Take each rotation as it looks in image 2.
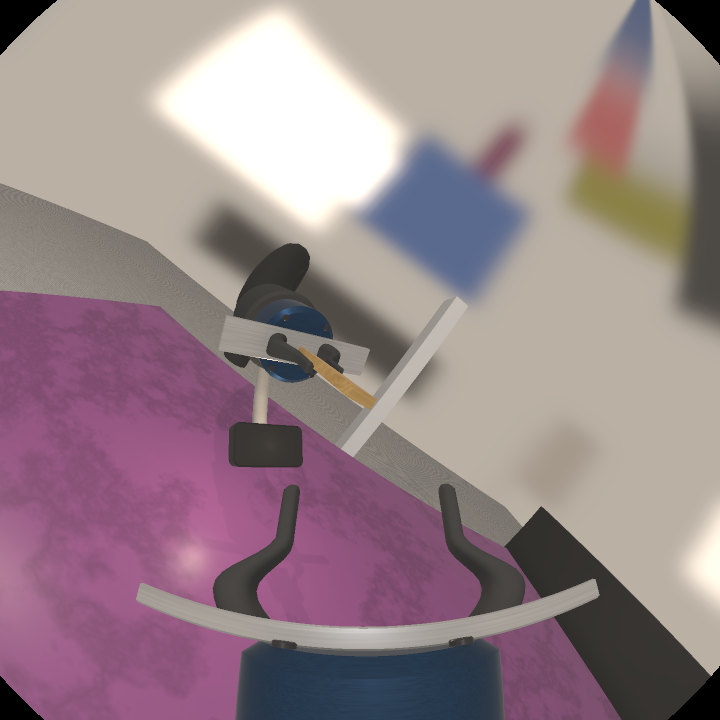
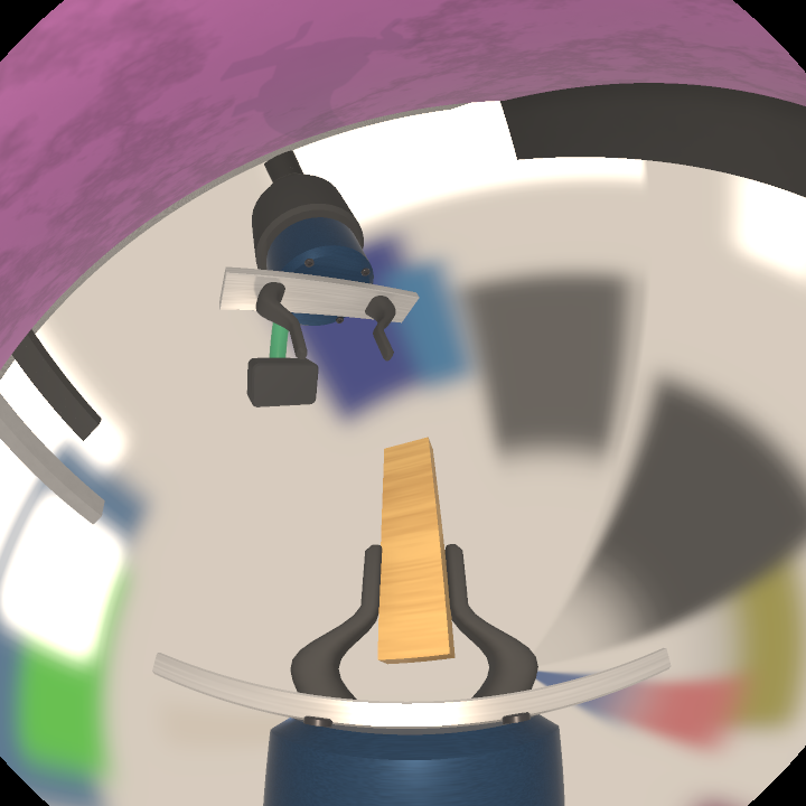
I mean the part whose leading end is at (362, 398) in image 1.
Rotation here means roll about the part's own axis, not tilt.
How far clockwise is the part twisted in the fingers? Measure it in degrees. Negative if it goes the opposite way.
-18
